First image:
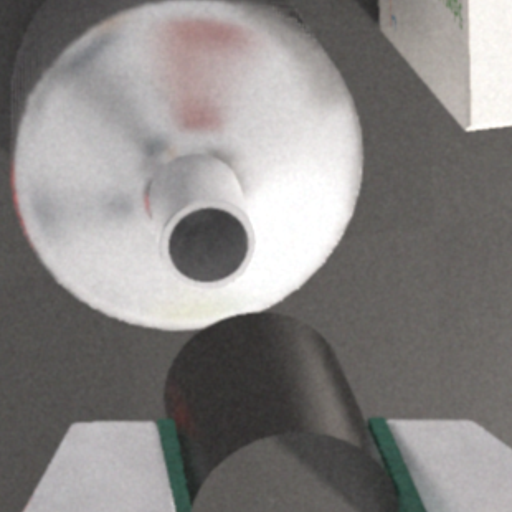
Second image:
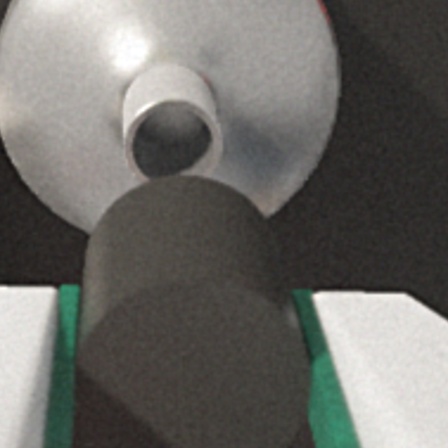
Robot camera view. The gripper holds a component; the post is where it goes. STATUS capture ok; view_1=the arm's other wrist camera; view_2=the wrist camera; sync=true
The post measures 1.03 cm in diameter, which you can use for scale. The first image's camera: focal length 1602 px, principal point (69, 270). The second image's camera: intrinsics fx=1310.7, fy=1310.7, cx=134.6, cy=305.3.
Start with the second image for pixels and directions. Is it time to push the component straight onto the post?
Yes. It's lined up and straight, so slide it straight on.
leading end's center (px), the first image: (253, 392)
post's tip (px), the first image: (208, 245)
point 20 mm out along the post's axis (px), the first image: (231, 325)
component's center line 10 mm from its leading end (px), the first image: (271, 450)
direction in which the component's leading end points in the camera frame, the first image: [-0.03, -0.38, 0.92]
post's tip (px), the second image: (172, 147)
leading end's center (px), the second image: (182, 266)
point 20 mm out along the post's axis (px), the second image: (179, 212)
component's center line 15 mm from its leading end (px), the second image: (188, 346)
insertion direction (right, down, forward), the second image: [0.00, -0.40, 0.92]
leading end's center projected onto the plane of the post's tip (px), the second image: (170, 145)
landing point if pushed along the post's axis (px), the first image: (211, 247)
